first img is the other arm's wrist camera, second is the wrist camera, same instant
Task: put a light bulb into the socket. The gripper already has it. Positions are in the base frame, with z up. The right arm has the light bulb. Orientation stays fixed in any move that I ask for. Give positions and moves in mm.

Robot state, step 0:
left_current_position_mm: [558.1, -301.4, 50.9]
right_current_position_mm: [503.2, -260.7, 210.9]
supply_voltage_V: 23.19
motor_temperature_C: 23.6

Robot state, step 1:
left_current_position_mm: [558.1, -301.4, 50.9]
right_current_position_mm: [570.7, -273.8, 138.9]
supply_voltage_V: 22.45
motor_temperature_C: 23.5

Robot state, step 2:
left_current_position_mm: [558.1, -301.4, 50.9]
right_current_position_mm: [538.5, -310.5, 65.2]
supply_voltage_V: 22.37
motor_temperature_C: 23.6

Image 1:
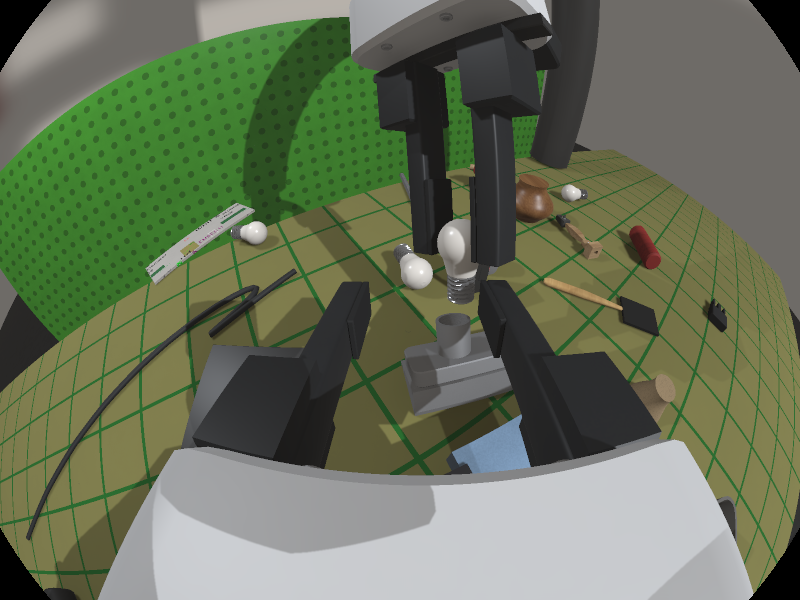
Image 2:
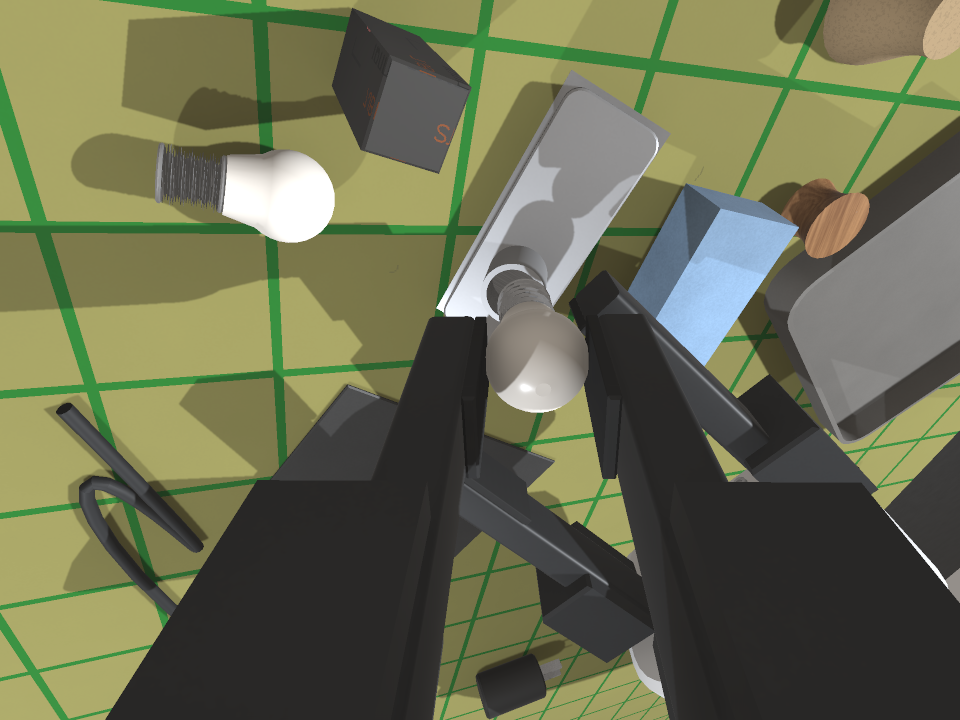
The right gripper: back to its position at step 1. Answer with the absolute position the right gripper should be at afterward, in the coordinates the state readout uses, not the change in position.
[570.7, -273.8, 138.9]

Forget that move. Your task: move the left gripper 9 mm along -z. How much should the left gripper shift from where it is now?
[0.0, 0.0, -9.0]
